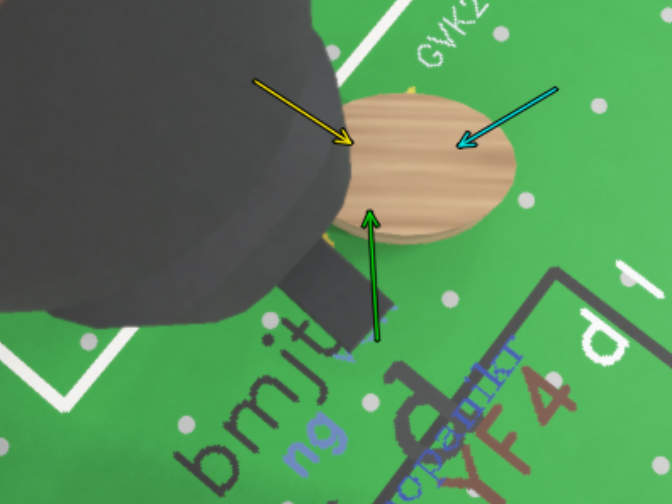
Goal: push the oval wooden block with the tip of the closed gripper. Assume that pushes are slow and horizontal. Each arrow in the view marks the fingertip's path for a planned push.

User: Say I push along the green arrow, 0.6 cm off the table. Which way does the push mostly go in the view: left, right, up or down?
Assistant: up

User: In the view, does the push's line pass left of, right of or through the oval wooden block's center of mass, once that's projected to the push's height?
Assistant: Left of it

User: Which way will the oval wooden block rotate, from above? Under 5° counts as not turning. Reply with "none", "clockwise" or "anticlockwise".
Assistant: clockwise
